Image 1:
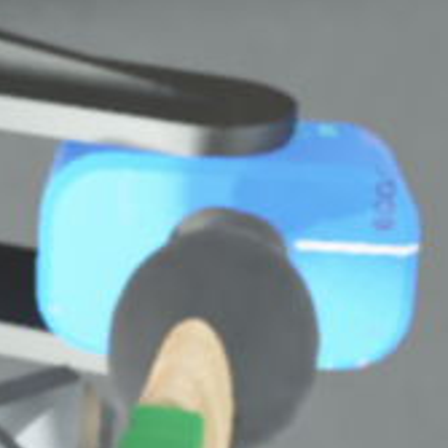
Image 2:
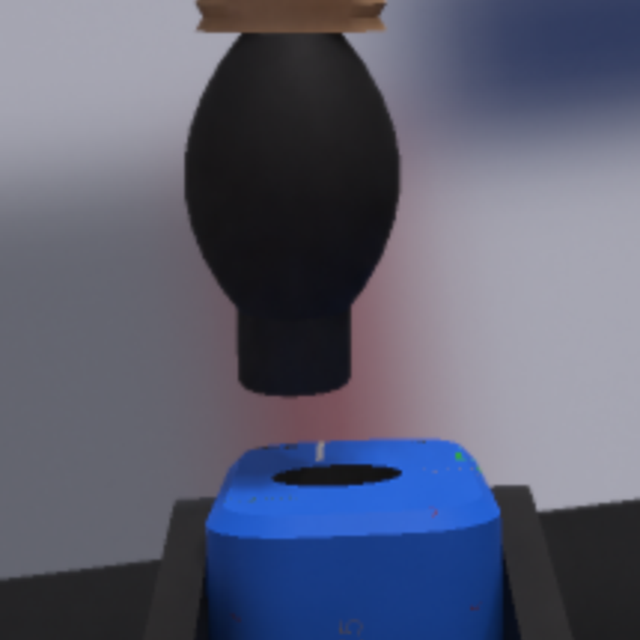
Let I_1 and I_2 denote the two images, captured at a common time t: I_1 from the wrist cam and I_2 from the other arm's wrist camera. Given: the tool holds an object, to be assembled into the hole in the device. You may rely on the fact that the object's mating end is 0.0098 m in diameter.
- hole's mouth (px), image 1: [216, 254]
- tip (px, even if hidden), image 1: [241, 255]
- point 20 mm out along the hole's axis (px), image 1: [220, 343]
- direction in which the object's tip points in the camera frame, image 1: [0.18, -0.21, 0.96]
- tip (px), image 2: [294, 381]
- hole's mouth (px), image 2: [337, 475]
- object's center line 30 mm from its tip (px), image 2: [291, 35]
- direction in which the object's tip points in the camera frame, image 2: [0.00, 0.99, 0.12]
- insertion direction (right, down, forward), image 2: [0.03, 1.00, -0.05]
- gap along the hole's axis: 8 mm
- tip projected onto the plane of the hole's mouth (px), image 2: [297, 472]
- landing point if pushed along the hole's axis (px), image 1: [239, 225]
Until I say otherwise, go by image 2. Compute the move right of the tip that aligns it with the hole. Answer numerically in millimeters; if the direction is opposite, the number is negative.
3
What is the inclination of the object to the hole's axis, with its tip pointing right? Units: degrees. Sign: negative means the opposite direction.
-1
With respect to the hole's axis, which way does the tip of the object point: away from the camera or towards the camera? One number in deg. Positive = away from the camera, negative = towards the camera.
10
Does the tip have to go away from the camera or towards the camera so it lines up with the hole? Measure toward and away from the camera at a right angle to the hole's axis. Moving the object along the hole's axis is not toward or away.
towards
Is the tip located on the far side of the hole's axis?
yes
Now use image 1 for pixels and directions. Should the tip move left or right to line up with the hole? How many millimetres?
left, 3 mm
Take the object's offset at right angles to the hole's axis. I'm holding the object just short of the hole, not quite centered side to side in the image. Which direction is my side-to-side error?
Rightward.
